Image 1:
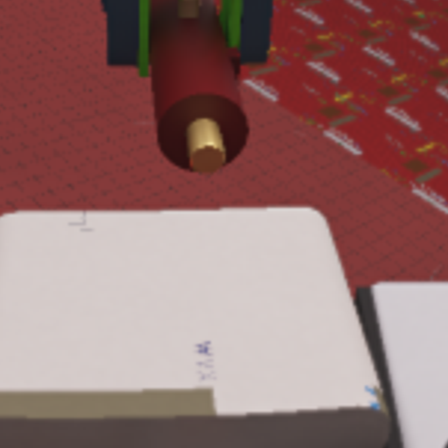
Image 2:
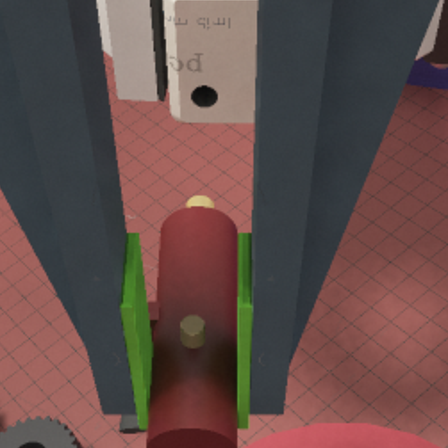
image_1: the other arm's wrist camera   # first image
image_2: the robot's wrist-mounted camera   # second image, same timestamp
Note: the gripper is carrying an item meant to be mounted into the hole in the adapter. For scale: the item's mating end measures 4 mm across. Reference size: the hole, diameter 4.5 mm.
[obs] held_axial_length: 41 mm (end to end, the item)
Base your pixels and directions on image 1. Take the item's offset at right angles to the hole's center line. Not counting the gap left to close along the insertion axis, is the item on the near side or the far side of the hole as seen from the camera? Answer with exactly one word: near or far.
near
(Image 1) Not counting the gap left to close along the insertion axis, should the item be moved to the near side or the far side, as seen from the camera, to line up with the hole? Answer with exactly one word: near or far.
far
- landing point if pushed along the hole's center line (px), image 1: (239, 337)
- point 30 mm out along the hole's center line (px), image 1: (205, 185)
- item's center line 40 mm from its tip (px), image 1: (180, 13)
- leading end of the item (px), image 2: (200, 205)
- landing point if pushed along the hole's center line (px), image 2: (204, 76)
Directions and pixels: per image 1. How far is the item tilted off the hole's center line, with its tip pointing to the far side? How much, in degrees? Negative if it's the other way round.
-0.3
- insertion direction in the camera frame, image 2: [0.00, -0.83, 0.55]
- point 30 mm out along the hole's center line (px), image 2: (200, 229)
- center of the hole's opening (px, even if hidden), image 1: (236, 369)
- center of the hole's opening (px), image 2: (204, 96)
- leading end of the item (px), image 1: (207, 159)
